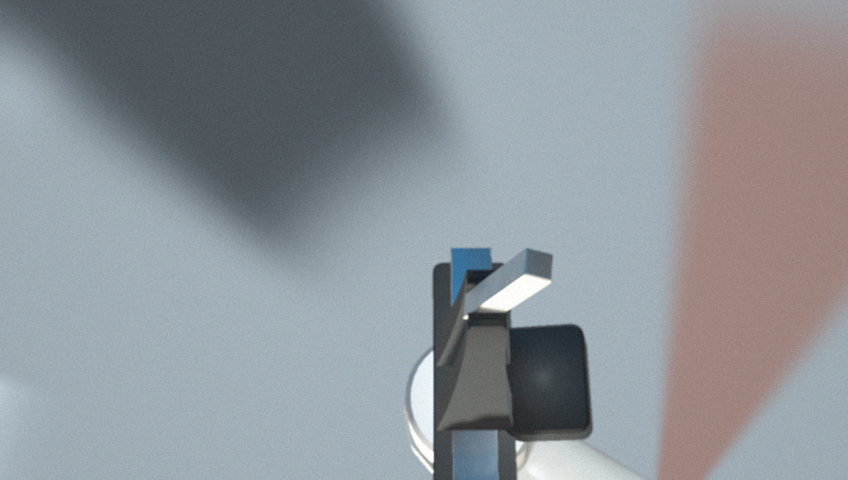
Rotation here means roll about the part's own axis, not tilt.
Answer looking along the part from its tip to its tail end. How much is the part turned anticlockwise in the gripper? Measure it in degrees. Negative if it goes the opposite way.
-7

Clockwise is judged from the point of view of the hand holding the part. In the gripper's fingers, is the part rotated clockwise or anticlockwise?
Anticlockwise
